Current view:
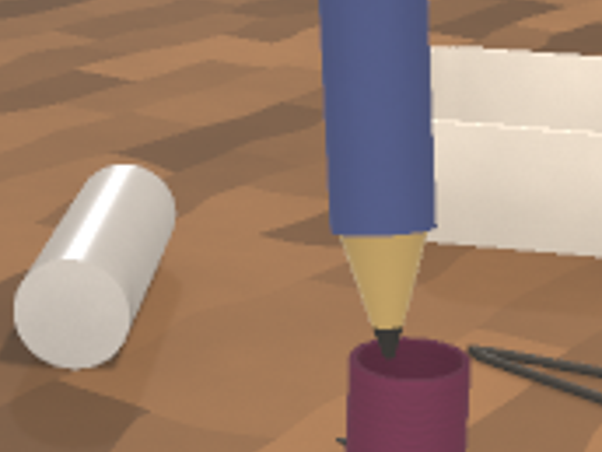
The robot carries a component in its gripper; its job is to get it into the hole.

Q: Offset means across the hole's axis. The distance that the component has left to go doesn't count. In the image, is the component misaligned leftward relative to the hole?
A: Yes
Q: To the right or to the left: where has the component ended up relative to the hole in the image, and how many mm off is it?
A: To the left, 3 mm
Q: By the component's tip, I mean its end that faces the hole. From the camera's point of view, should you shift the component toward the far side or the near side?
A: The far side
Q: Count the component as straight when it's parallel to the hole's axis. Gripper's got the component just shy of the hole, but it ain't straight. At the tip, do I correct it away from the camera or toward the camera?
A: Away
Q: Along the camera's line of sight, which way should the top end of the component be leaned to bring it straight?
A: Toward the camera
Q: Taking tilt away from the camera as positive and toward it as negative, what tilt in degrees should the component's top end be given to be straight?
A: -10°
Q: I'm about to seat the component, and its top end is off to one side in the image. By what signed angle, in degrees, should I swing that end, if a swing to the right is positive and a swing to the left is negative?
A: 5°
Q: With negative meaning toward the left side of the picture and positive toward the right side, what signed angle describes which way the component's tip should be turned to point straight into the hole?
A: -5°
